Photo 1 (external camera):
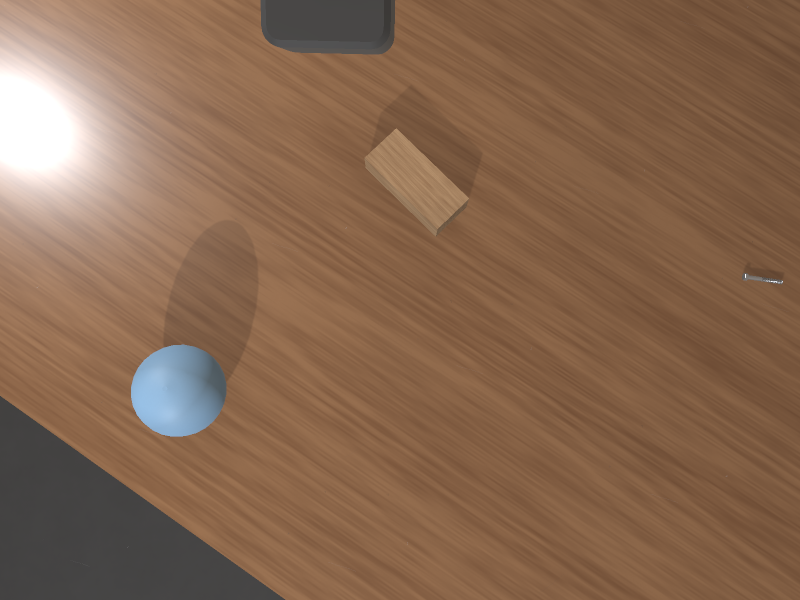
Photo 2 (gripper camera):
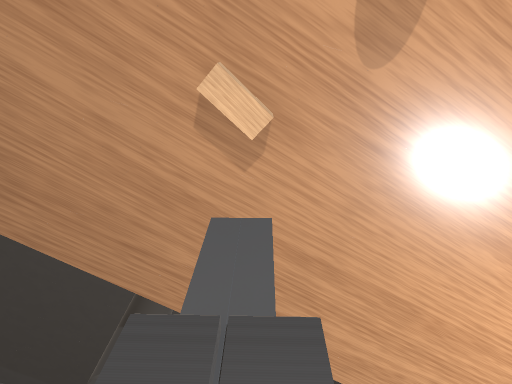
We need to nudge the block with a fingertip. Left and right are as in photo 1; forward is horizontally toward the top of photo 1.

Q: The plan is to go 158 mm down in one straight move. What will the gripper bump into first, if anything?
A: Nothing
